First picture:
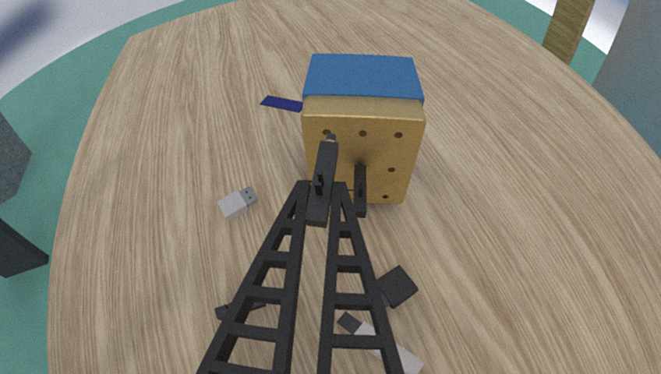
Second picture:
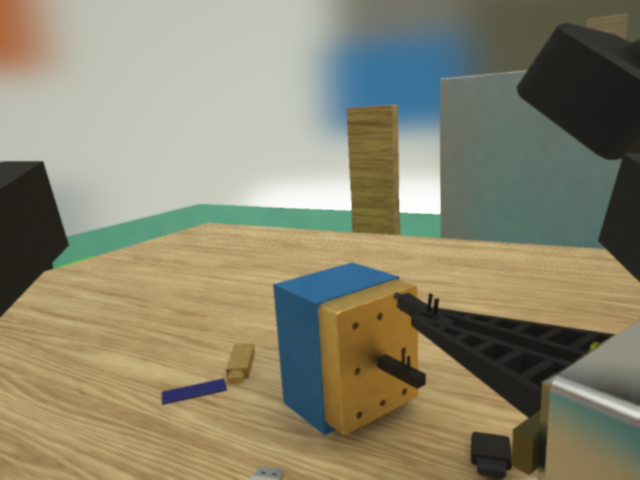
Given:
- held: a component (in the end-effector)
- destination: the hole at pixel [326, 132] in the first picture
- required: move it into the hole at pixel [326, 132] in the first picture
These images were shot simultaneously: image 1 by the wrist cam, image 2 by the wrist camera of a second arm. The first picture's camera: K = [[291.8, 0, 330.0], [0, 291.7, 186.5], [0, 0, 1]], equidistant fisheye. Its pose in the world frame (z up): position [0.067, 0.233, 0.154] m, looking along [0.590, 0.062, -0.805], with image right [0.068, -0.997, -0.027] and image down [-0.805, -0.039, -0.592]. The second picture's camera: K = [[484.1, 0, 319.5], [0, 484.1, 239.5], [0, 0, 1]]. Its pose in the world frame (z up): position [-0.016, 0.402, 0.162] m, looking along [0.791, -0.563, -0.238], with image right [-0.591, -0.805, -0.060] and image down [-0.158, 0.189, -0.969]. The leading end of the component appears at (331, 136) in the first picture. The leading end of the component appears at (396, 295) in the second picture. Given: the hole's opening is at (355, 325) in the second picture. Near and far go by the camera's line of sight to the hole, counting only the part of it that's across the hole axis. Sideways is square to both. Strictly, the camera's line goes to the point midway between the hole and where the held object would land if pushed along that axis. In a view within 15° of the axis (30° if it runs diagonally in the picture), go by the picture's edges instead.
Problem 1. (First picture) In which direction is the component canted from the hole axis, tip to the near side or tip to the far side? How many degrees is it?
Near side, 11 degrees

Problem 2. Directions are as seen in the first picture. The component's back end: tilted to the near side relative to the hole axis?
No

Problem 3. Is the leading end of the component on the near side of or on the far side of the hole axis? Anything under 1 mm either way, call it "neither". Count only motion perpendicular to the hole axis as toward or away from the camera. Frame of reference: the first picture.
Near side

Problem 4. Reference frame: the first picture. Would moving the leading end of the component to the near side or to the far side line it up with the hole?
Far side

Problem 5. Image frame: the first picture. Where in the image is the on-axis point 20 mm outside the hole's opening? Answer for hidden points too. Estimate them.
(323, 161)

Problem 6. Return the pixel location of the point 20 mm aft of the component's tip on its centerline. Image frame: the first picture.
(323, 181)

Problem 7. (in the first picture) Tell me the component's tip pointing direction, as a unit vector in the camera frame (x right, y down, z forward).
[0.14, -0.89, 0.43]

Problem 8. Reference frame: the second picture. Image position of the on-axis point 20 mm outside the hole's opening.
(380, 337)

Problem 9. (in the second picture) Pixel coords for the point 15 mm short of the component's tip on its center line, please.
(416, 308)

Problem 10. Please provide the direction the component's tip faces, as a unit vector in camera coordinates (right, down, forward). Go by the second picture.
[-0.52, -0.34, 0.78]

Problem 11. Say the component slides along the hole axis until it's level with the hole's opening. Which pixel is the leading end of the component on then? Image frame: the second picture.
(360, 282)

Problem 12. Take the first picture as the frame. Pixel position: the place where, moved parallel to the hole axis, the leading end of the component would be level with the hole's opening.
(335, 95)
